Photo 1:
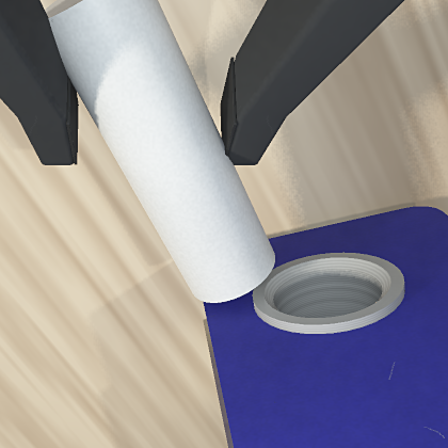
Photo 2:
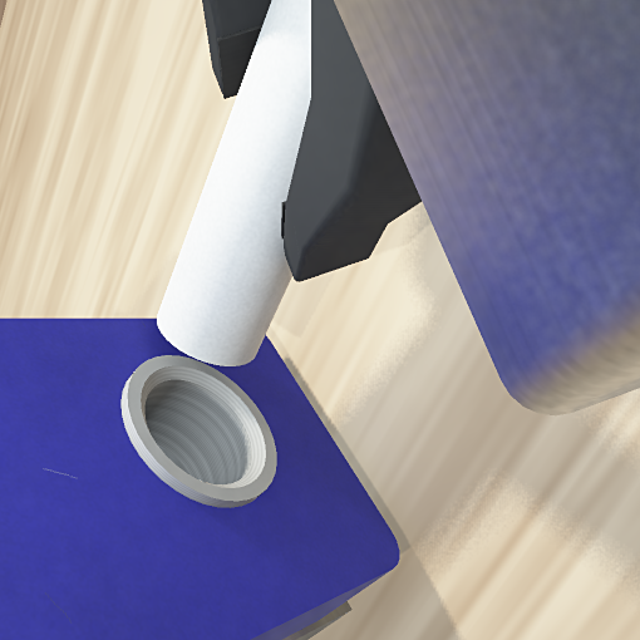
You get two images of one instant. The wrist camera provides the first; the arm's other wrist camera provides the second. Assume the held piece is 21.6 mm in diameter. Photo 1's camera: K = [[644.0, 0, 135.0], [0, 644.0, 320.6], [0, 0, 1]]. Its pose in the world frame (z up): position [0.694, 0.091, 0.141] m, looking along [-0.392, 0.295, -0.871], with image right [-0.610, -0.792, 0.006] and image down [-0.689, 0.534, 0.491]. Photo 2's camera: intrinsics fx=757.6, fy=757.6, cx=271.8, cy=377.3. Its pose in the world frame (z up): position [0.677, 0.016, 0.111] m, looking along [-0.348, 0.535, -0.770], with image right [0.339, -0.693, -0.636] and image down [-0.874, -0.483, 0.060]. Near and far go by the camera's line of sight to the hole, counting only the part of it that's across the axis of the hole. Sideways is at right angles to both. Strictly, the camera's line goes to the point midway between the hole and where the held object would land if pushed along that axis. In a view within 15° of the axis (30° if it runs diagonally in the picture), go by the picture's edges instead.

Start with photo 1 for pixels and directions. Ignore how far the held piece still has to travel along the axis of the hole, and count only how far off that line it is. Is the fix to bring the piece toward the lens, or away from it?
Toward the lens, 8 mm.
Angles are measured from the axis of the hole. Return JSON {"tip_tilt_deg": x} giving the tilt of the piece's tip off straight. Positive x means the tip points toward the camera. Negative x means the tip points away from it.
{"tip_tilt_deg": -8.6}
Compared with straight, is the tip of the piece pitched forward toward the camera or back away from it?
The tip is pitched back away from the camera.
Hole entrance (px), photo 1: (325, 285)
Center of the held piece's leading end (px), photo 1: (232, 271)
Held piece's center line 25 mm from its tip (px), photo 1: (188, 186)
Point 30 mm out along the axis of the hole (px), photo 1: (311, 156)
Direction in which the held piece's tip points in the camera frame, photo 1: [0.47, 0.71, 0.53]
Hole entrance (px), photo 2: (206, 424)
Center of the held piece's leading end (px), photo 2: (207, 333)
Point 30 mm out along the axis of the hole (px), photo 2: (305, 320)
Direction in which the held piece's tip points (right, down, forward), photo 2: [-0.37, 0.77, 0.52]
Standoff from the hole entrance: 3 mm
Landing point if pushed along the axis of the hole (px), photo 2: (199, 342)
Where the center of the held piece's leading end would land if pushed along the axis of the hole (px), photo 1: (234, 282)
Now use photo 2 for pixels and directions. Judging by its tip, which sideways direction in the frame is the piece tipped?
Right
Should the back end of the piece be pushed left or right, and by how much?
Right, 15.7°
